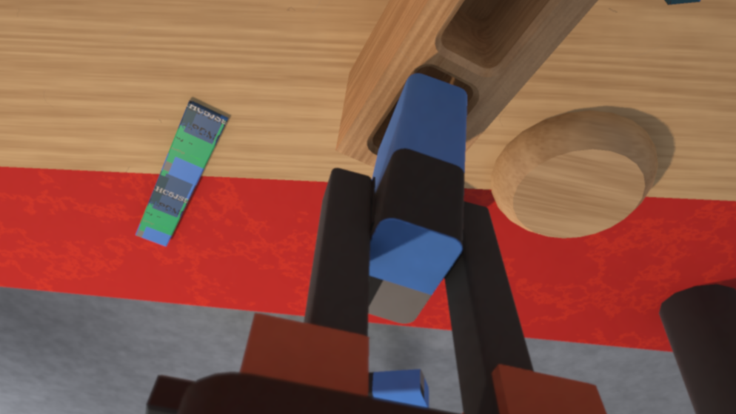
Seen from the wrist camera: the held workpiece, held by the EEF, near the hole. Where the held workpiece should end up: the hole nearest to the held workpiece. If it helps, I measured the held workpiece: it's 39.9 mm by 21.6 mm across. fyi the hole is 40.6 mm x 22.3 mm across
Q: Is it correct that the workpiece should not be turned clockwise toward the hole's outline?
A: No
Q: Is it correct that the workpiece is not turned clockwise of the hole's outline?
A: Yes
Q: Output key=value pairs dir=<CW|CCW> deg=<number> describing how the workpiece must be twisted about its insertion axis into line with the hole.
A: dir=CW deg=10
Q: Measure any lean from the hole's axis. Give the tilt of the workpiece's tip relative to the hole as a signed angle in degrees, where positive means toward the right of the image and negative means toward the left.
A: +5°
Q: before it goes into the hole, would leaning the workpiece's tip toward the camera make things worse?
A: no
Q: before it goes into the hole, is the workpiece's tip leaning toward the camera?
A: no
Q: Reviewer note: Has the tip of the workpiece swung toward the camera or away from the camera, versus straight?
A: The tip has swung 3° away from the camera.
